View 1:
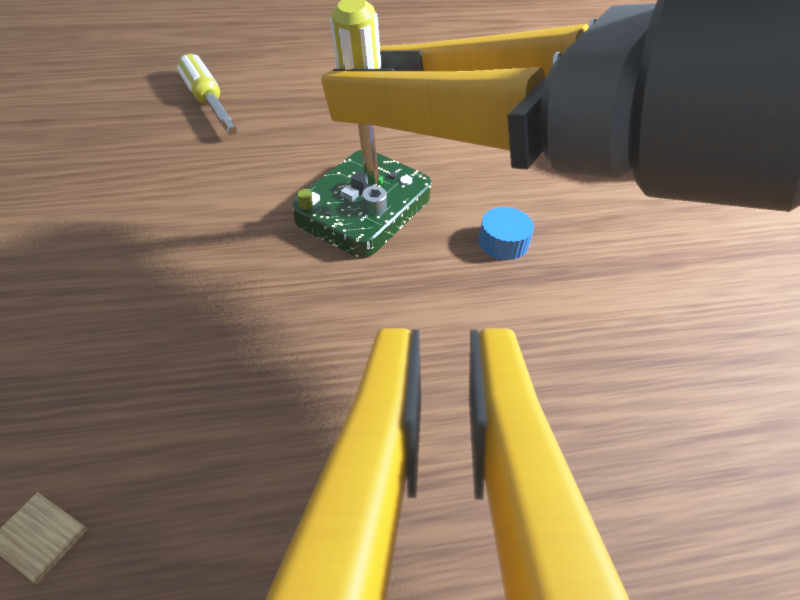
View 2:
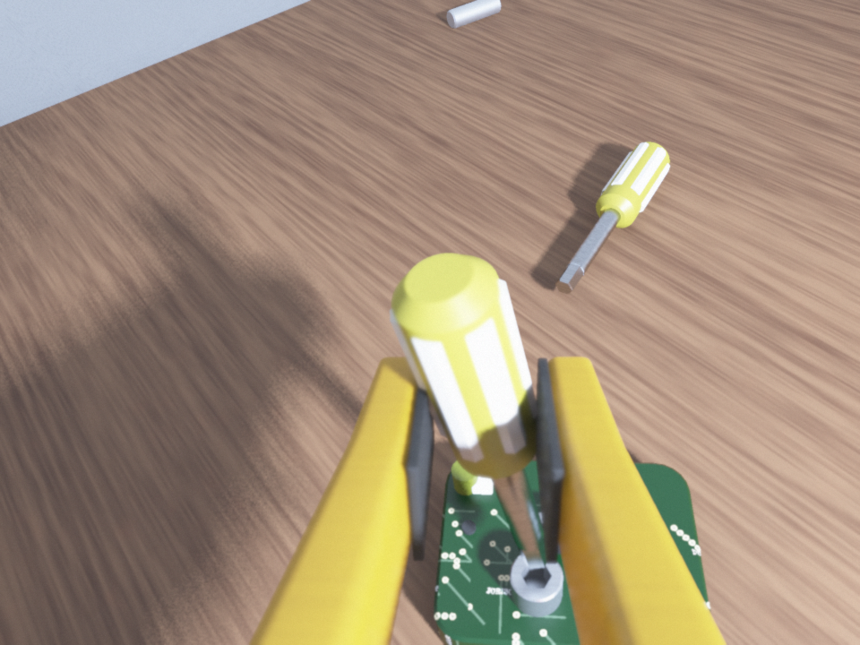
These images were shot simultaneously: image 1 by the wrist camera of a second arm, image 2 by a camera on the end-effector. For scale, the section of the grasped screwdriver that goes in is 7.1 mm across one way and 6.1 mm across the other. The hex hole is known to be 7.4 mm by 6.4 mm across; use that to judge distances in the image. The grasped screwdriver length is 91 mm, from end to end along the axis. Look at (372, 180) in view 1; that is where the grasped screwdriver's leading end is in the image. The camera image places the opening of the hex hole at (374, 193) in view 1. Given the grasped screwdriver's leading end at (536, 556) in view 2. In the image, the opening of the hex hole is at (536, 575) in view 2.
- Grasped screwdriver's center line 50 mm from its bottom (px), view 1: (362, 96)
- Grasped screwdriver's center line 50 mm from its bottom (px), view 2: (494, 435)
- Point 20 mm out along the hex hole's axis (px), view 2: (536, 535)
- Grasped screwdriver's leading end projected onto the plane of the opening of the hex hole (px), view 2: (536, 569)
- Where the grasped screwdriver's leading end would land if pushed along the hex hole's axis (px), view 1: (372, 192)
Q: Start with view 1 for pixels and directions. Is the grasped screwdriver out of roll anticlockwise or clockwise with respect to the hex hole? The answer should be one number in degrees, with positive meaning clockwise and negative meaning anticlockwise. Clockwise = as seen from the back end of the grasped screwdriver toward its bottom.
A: -3
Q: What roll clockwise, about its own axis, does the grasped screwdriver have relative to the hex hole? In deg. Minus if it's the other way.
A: -3
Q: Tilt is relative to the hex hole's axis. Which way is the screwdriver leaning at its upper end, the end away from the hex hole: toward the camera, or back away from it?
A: Toward the camera
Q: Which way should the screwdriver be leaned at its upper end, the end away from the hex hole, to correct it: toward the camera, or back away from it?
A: Back away from it
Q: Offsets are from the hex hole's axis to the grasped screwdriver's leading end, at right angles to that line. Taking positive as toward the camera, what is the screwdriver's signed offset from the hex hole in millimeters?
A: -1 mm
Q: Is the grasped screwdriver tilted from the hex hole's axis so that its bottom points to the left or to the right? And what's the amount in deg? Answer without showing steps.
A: Right, 5°
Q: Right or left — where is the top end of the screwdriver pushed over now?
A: It is pushed over to the left.
